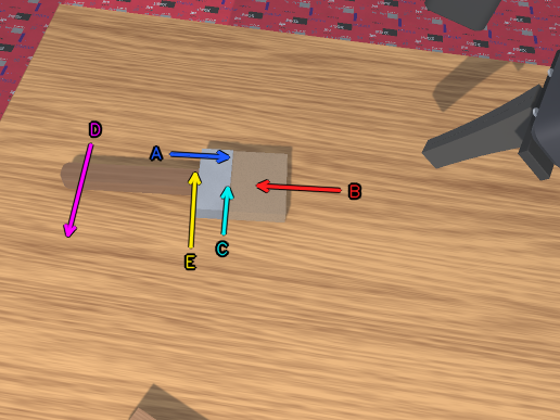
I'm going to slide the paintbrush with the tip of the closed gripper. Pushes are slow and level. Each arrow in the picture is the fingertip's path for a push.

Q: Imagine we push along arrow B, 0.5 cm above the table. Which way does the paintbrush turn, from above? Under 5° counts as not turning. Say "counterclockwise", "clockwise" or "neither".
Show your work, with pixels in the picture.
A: The push goes from (339, 190) to (258, 185).
In the picture, it goes mostly left.
The center of mass is at (202, 182).
The push's line passes through the center of mass.
Pushing left, through the center of mass, slides it with almost no turn.
Answer: neither
